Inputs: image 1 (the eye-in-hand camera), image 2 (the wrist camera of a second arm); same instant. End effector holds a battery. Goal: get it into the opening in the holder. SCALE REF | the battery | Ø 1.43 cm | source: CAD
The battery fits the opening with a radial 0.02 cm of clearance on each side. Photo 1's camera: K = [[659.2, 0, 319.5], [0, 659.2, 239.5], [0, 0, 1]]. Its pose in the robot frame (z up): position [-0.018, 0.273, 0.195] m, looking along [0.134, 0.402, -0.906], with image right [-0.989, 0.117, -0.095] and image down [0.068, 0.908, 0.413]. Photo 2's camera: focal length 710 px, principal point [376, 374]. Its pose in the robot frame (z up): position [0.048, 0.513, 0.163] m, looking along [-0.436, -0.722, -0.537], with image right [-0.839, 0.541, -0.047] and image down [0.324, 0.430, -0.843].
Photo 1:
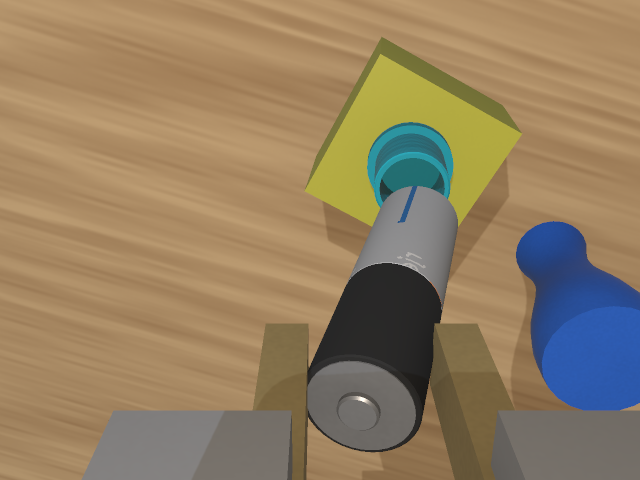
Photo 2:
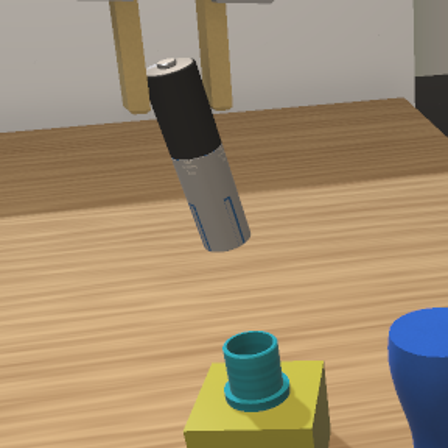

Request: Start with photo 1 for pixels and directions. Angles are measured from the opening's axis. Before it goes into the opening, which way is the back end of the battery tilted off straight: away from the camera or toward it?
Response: The back end is tilted 2° away from the camera.
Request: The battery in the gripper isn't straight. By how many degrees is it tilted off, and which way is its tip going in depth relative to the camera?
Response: 2°, tip toward the camera
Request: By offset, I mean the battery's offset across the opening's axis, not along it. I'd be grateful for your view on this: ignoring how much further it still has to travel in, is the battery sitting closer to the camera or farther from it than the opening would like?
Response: closer
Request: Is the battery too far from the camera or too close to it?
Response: Too close to the camera, by 5.5 mm.
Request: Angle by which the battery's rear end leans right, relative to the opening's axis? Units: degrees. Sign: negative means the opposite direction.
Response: -10
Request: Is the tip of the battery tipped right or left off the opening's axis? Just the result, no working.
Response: right
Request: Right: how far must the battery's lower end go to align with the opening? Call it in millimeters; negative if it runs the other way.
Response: -0.5
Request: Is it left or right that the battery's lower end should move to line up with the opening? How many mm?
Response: left, 0.5 mm
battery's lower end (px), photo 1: [417, 222]
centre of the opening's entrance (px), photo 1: [412, 189]
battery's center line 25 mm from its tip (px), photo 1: [395, 294]
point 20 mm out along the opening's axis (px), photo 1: [415, 223]
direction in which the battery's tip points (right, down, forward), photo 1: [0.26, -0.45, 0.85]
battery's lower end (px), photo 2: [227, 240]
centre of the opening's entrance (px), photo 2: [250, 343]
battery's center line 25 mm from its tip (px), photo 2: [200, 160]
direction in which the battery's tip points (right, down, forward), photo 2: [0.17, 0.76, 0.63]
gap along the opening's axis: 32.5 mm
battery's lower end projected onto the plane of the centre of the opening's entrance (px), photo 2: [243, 336]
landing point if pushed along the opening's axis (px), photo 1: [412, 165]
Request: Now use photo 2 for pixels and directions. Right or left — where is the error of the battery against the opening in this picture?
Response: Left
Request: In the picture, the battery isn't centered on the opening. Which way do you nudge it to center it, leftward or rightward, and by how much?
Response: Rightward, 1.5 mm
